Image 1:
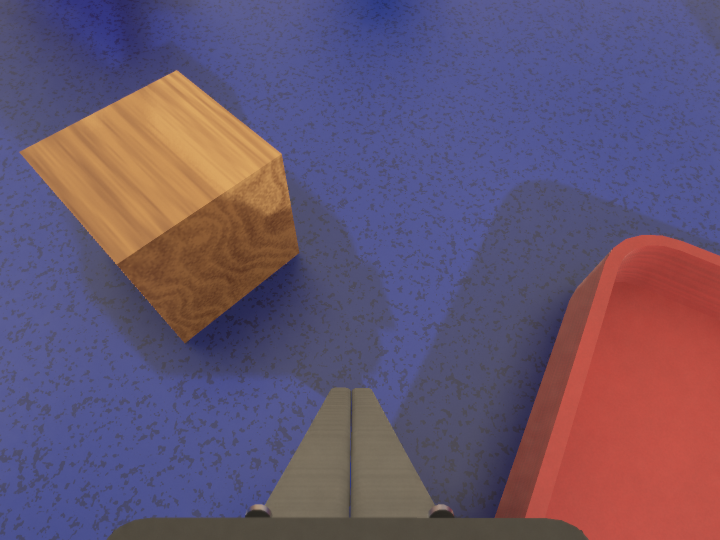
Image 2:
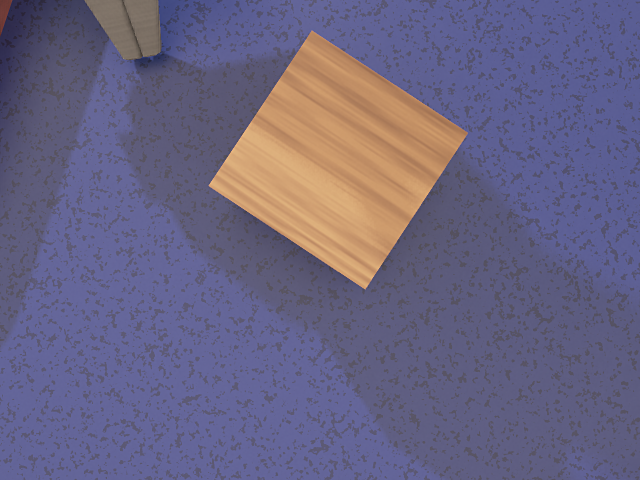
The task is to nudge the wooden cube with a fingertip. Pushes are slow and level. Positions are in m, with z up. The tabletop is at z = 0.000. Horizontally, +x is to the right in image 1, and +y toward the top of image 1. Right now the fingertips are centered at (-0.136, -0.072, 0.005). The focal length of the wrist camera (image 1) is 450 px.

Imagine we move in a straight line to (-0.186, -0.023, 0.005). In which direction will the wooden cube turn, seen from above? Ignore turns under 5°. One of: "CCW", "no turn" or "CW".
no turn

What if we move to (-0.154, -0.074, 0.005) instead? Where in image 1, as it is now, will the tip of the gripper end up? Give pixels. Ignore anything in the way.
(296, 404)

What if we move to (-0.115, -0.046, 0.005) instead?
(408, 328)

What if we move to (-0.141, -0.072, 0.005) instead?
(336, 397)
